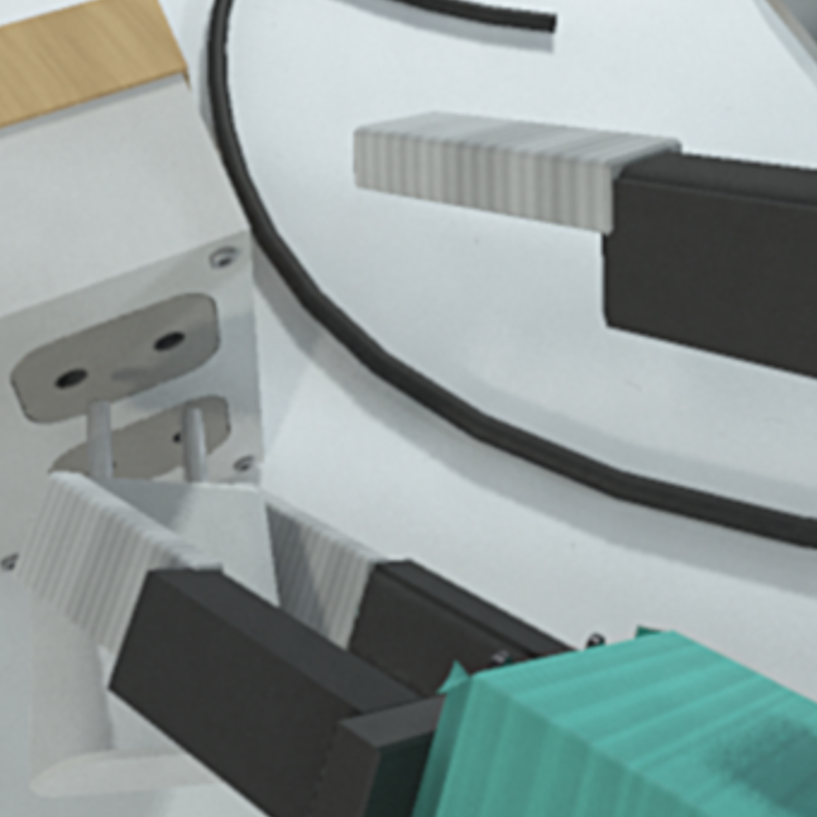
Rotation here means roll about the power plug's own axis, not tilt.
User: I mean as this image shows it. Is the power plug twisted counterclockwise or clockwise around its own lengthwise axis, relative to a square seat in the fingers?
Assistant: counterclockwise
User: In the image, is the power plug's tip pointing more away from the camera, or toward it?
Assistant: away
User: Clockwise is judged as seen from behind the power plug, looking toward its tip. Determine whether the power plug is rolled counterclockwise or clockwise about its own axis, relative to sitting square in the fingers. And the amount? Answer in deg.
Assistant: counterclockwise, 22 degrees
